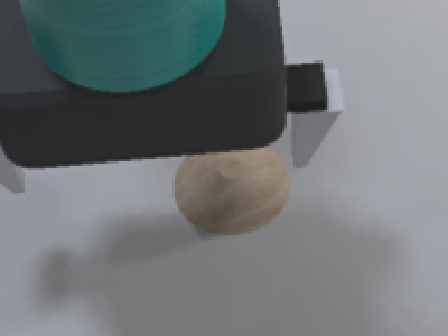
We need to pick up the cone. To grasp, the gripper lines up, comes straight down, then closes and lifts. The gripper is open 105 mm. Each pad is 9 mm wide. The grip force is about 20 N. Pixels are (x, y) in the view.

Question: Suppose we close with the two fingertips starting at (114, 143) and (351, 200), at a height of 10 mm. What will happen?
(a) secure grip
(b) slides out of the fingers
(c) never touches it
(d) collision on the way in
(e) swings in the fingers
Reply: b
